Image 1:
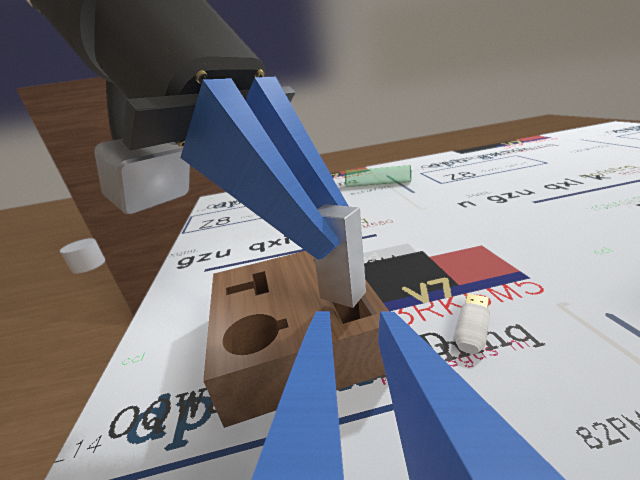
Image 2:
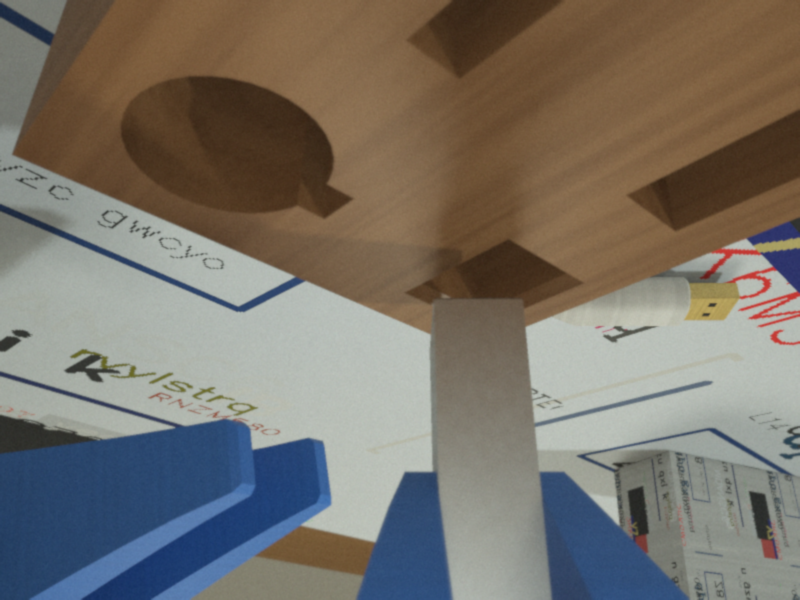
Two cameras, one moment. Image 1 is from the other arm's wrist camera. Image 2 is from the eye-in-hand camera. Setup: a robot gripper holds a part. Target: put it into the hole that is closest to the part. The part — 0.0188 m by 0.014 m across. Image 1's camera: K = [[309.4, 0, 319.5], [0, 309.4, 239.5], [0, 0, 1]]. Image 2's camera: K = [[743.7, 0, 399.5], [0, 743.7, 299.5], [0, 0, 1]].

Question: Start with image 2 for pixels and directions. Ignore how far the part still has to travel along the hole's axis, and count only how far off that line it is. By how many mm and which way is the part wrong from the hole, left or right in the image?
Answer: 3.5 mm left
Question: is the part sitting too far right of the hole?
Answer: no
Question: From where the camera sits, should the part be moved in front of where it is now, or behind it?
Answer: behind
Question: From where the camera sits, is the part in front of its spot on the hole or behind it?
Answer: in front
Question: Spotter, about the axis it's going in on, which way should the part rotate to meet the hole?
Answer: Clockwise
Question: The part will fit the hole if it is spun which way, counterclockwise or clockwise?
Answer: clockwise
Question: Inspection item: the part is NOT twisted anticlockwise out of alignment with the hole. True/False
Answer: False
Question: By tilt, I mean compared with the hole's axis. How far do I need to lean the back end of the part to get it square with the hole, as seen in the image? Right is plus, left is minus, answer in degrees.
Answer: -2°
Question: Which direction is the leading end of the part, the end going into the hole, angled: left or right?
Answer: left
